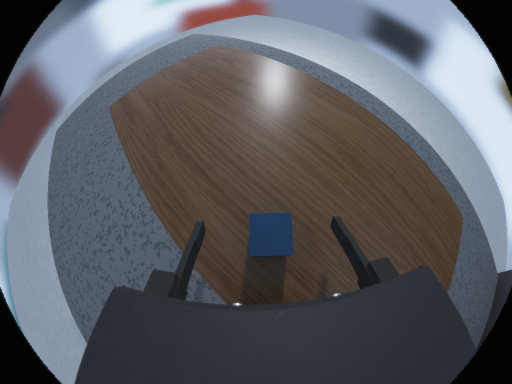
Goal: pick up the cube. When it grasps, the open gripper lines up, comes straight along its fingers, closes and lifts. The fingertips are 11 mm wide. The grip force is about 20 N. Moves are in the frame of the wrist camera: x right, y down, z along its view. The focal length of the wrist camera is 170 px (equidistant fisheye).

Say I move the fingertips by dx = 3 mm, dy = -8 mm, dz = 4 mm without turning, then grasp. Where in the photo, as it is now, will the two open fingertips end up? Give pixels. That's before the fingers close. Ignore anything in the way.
(209, 215) and (332, 210)

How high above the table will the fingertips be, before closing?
22 mm

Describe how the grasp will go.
It's held firmly, and lifts cleanly.

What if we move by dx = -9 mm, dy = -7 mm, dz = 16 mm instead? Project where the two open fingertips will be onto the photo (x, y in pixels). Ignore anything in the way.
(199, 214) and (314, 211)

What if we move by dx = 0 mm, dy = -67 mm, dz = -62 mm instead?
(169, 99) and (375, 103)

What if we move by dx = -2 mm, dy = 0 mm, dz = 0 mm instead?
(202, 225) and (329, 221)

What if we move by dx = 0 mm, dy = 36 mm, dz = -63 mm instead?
(176, 319) and (370, 305)

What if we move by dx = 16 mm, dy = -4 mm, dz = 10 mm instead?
(227, 219) and (342, 214)

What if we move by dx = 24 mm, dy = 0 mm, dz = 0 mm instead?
(235, 226) and (355, 219)
